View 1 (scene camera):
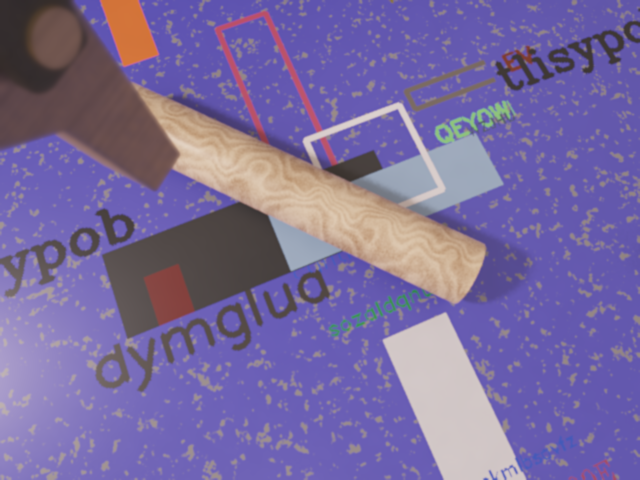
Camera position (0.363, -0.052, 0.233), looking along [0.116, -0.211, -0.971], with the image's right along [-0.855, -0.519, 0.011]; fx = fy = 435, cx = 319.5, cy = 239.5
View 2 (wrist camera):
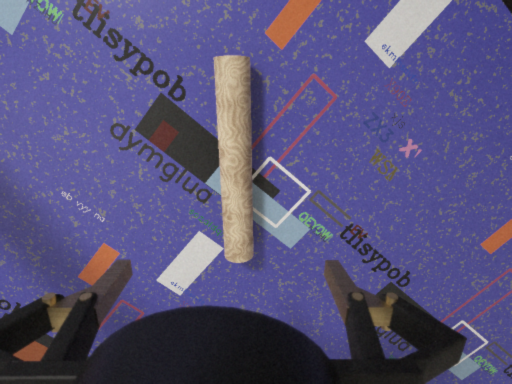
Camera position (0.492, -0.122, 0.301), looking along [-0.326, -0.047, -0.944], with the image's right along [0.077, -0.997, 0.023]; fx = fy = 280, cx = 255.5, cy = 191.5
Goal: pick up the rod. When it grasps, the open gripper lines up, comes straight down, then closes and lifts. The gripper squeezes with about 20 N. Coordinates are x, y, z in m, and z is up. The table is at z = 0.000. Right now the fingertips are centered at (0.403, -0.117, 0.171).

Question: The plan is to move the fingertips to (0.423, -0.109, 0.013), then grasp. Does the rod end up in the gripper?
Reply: Yes.

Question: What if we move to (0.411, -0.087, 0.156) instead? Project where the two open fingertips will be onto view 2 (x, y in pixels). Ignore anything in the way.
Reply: (87, 238) and (268, 239)

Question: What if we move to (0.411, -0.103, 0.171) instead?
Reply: (102, 252) and (299, 253)
